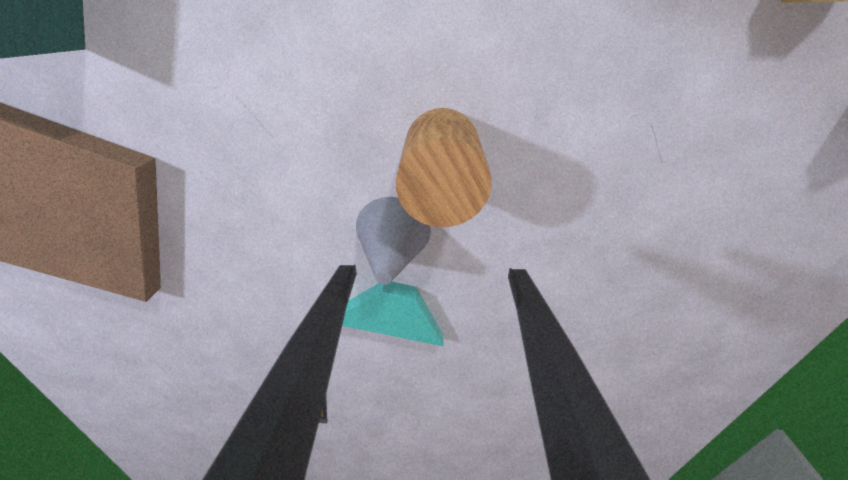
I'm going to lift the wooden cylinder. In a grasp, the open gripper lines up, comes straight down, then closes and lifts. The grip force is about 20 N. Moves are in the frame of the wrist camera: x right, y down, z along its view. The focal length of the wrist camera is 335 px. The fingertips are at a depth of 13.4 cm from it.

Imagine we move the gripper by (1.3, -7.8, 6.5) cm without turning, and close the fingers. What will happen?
It slips out as the fingers close.

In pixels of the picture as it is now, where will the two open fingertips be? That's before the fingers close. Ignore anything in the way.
(400, 129) and (503, 130)

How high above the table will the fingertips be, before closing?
5.6 cm

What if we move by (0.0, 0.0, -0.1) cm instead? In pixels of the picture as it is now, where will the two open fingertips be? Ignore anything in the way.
(355, 269) and (509, 272)

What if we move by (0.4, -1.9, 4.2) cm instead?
(379, 225) and (495, 227)

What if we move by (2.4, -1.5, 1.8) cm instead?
(415, 233) and (550, 236)

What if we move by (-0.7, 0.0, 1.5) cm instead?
(348, 266) and (485, 269)
